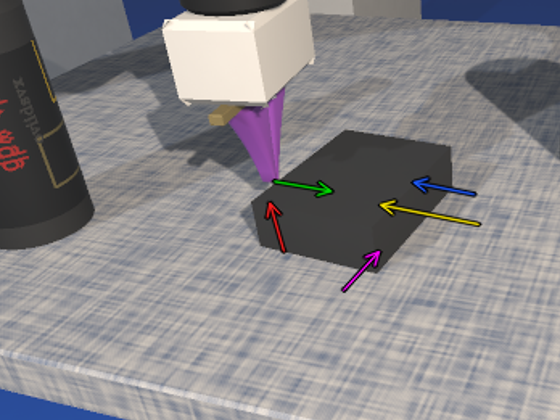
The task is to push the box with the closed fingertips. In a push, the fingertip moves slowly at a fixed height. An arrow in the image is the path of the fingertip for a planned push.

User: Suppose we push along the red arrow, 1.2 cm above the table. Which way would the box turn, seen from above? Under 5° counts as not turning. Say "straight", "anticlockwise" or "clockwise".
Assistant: clockwise
